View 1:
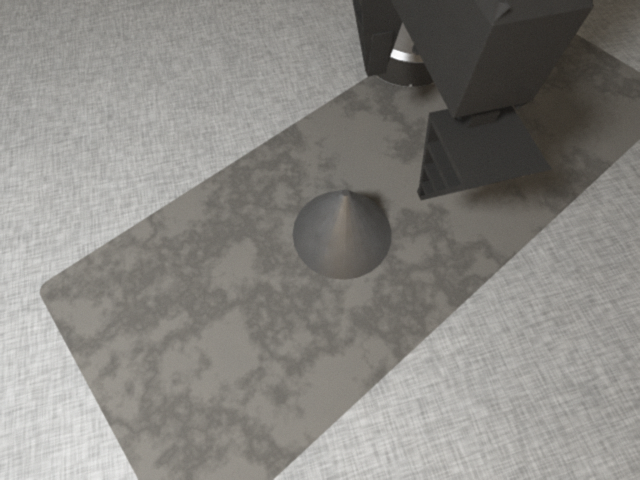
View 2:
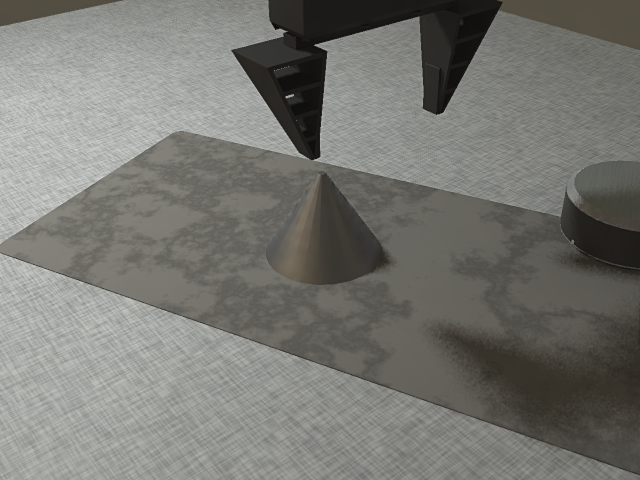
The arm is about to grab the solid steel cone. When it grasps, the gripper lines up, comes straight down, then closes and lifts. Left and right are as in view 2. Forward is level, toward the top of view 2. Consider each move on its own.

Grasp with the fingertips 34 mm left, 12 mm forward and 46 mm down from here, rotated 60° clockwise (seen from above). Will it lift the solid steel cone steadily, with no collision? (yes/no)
no

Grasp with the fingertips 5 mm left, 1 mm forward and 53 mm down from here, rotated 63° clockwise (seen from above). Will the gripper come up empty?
Yes.

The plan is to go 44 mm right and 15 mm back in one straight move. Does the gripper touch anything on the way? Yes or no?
No

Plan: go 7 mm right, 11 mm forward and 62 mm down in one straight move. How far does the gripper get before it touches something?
All the way
